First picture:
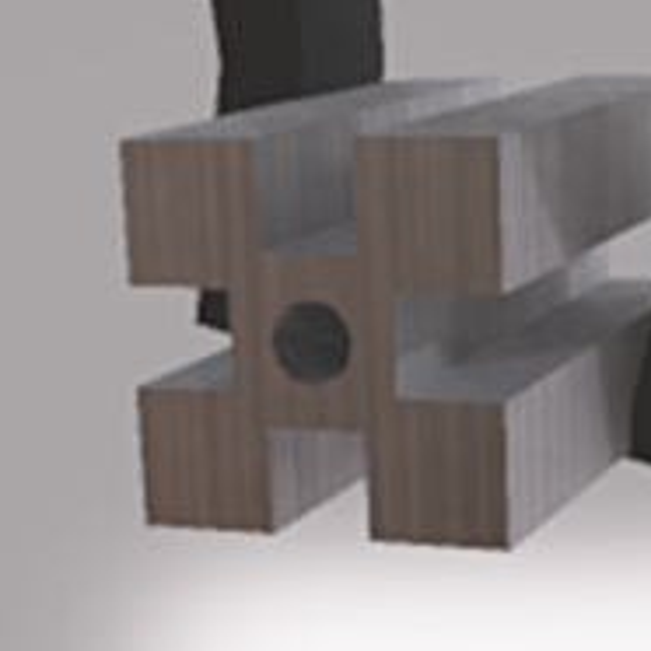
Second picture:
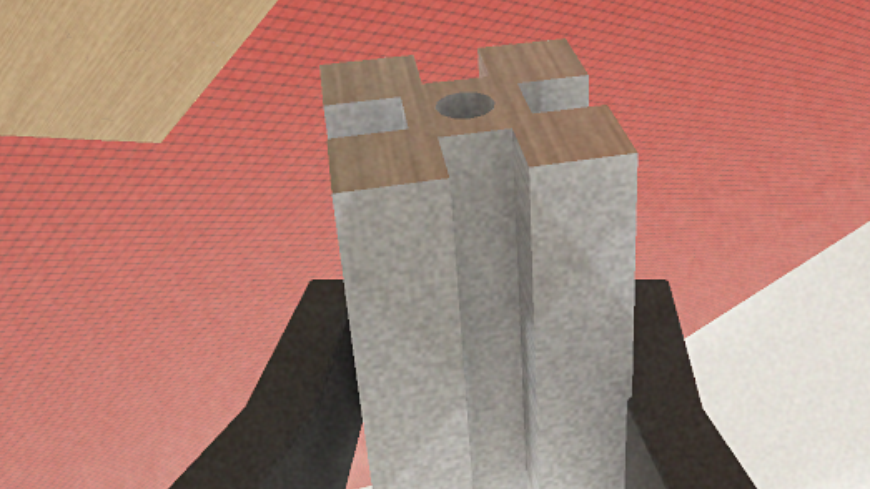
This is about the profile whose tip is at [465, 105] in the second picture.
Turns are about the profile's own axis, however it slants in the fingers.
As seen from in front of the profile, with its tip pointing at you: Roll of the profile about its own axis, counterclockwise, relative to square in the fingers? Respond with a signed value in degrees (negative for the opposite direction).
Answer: +14
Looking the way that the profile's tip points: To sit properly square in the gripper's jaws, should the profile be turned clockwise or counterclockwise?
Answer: counterclockwise
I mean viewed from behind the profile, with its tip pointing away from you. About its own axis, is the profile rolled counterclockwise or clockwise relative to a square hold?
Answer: clockwise
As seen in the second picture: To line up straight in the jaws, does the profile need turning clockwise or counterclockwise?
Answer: clockwise
